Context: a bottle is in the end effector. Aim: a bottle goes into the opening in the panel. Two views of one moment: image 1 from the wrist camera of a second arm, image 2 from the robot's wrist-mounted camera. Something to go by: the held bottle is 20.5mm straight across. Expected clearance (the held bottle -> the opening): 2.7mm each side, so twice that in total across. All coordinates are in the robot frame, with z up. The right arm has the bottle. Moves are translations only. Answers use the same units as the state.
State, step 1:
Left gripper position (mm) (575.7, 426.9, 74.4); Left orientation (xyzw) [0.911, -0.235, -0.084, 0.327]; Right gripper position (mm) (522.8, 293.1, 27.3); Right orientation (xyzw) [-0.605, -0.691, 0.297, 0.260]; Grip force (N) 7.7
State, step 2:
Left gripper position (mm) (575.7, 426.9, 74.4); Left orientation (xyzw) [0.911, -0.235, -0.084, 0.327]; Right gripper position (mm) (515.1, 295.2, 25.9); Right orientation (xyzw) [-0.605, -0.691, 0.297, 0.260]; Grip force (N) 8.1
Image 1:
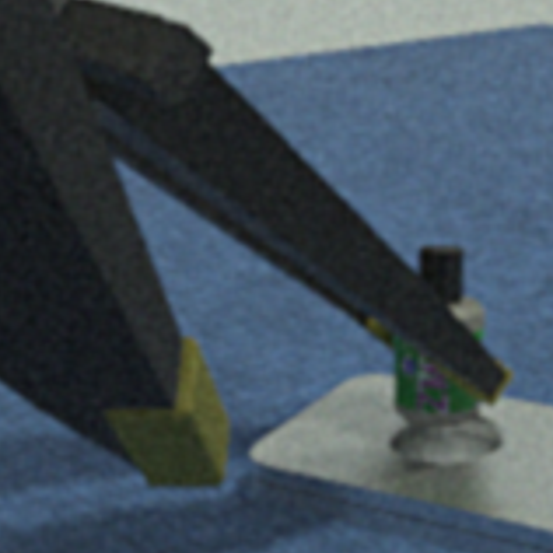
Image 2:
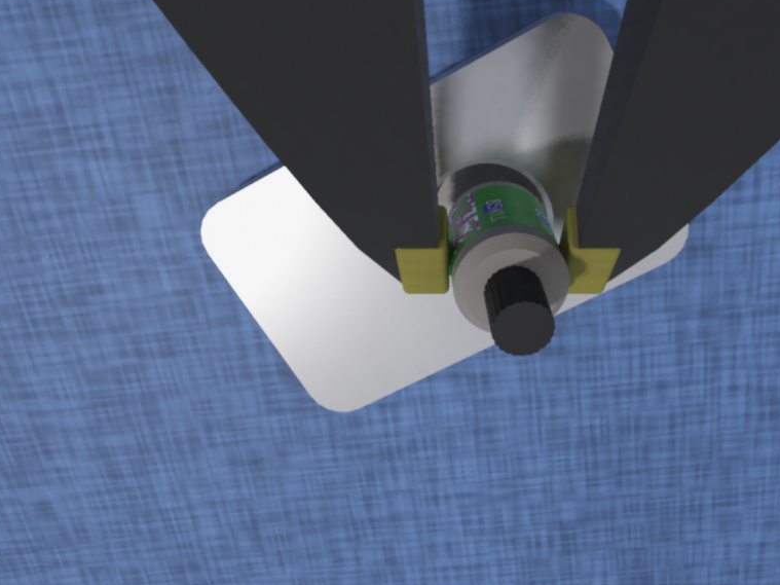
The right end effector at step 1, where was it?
(522.8, 293.1, 27.3)

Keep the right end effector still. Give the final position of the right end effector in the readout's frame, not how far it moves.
(515.1, 295.2, 25.9)
